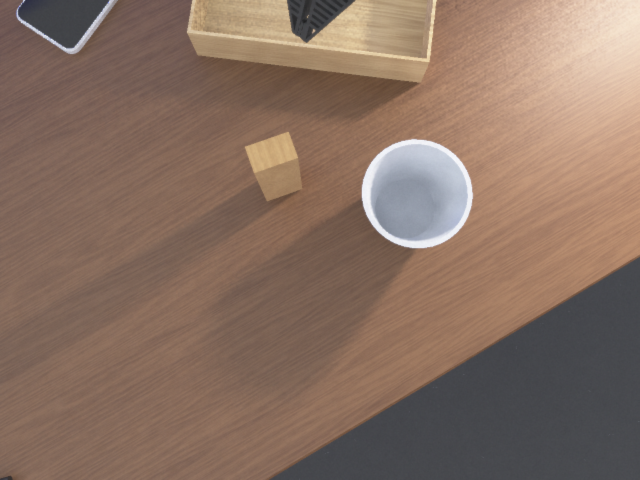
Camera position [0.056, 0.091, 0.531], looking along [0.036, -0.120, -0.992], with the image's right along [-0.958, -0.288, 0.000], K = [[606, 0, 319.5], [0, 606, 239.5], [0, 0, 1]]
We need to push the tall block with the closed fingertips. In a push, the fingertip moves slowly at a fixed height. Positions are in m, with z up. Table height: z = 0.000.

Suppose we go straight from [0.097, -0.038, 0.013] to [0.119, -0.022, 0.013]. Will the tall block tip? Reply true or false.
false
